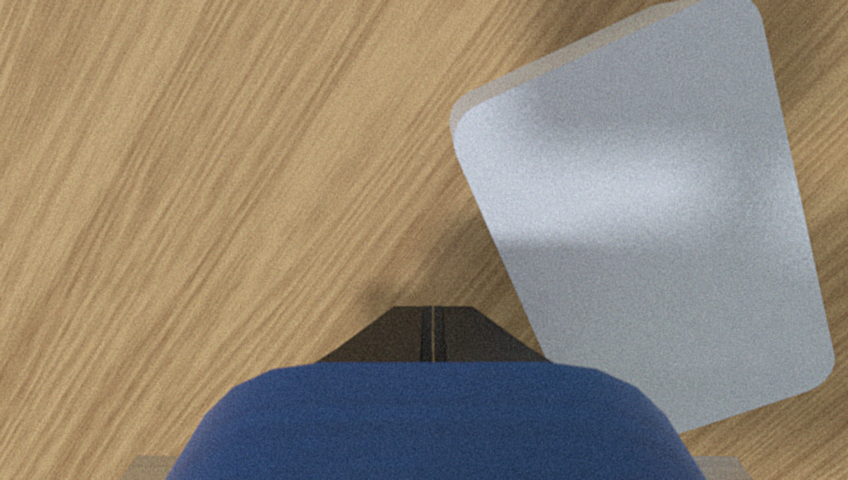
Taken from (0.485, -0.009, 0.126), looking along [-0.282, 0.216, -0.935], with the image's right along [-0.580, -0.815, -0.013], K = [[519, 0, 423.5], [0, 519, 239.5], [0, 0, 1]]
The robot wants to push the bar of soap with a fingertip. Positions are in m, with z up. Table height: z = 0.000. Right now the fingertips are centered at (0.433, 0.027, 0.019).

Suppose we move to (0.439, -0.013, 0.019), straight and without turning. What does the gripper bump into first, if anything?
The bar of soap
